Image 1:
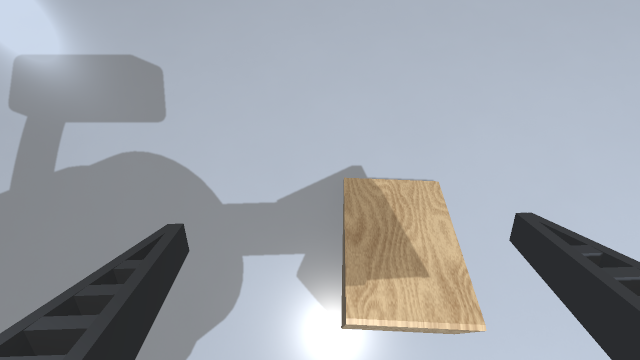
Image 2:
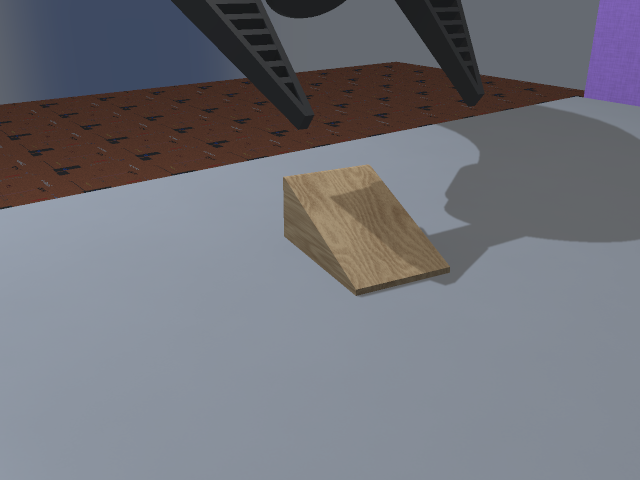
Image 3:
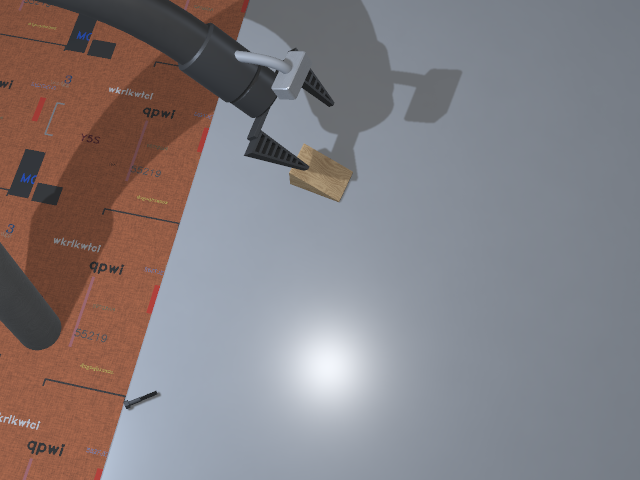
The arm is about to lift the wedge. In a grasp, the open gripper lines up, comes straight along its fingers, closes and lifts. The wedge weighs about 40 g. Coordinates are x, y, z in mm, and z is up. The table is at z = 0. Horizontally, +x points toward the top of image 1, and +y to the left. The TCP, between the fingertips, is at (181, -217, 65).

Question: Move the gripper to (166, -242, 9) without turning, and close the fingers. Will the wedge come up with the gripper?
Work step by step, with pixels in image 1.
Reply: Open fingertips: (284, 308) and (512, 300)
Their height above the table: 9 mm
Way in: clear.
The fingers overlap it by 20 mm from their tips.
Width at the pads: 50 mm
Once gripped, the pads press on it head-on.
Weight: about 40 g
Center of mass: (399, 265)
The pads can hold that.
Answer: Yes.

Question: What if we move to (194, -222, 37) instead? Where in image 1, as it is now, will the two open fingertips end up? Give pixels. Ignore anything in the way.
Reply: (230, 225) and (479, 217)

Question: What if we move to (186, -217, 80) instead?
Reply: (173, 204) and (535, 192)

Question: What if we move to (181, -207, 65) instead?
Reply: (155, 236) and (480, 225)

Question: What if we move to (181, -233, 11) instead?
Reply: (265, 272) and (487, 265)

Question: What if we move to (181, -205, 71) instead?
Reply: (138, 231) and (481, 220)

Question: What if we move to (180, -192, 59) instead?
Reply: (116, 246) and (426, 236)
